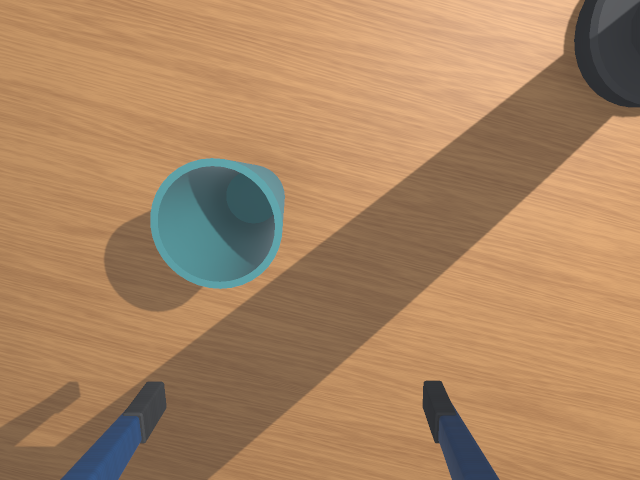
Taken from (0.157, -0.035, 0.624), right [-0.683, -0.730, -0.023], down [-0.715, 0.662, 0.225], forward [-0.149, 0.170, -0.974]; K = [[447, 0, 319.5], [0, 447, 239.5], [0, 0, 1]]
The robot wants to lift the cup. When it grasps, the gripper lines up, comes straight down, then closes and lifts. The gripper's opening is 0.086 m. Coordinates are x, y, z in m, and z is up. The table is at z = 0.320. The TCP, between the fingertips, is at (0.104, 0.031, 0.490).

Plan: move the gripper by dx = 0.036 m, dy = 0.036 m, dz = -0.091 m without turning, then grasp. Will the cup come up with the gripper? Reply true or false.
false
